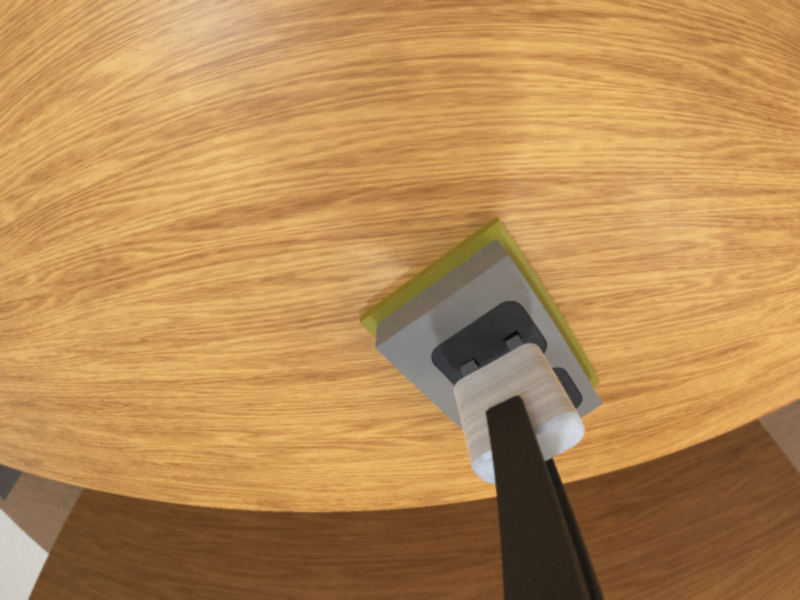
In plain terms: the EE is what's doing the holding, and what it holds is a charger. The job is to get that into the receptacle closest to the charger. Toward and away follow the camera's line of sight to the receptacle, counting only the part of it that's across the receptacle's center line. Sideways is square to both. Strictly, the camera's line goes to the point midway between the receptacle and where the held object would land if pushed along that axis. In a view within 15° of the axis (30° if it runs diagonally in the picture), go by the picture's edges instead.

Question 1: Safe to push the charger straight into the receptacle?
Not yet. Turn the charger 6.0° counterclockwise, as seen from its rear end. Then push it straight in.
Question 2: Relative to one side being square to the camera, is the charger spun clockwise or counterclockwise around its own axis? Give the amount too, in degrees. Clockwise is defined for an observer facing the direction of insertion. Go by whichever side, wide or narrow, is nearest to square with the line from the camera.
7.5° counterclockwise
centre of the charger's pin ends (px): (490, 353)
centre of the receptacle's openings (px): (490, 352)
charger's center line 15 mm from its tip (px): (499, 374)
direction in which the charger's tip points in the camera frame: [-0.04, -0.44, 0.90]
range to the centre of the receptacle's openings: 16.8 cm
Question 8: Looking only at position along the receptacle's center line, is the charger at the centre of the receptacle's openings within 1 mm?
yes
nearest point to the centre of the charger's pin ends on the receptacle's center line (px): (491, 353)
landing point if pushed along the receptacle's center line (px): (490, 352)
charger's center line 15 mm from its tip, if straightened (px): (498, 375)
